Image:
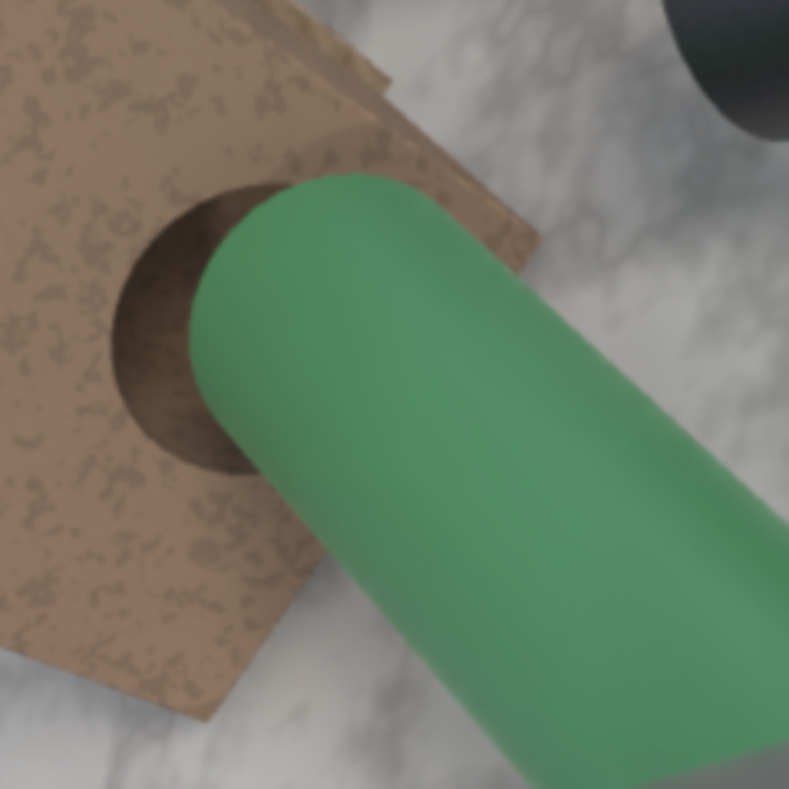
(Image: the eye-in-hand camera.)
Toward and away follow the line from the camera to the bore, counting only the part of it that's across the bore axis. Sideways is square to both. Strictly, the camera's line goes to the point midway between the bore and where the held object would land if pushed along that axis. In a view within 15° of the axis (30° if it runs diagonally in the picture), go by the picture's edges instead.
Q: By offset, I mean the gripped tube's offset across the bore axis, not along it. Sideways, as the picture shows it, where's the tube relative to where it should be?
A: Too far right
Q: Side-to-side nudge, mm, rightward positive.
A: -5.8 mm
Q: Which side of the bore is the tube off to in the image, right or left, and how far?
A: Right, 5.8 mm
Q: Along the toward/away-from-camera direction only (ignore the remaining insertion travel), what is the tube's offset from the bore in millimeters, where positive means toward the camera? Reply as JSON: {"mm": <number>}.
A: {"mm": 1.3}
